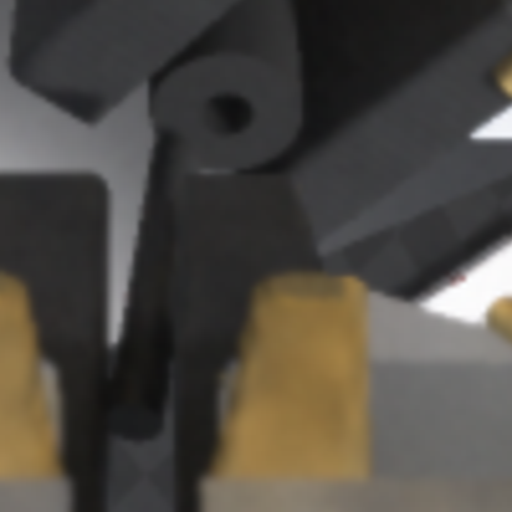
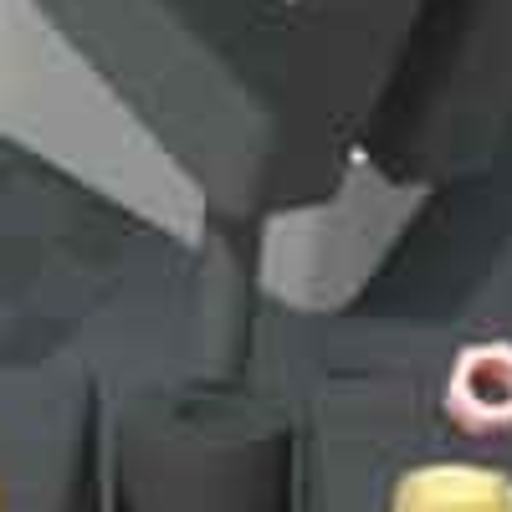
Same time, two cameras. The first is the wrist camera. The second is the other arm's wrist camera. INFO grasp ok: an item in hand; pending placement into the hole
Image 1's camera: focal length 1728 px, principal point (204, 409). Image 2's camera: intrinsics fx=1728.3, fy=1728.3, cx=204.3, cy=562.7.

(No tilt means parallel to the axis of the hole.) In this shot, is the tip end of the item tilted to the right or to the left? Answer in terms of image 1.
It's tilted to the right.
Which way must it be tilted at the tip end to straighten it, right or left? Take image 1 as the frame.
left
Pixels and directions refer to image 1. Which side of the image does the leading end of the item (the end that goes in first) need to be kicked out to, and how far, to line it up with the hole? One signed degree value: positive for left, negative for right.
7°
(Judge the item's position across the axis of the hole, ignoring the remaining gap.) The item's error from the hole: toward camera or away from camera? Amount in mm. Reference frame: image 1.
Away from camera, 3.2 mm.
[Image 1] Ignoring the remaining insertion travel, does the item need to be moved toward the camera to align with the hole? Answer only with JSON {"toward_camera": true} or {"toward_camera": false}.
{"toward_camera": true}
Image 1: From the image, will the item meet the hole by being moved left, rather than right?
No
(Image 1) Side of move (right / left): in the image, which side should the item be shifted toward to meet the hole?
Right
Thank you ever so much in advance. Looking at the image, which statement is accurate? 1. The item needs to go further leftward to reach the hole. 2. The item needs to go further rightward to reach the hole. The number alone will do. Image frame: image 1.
2
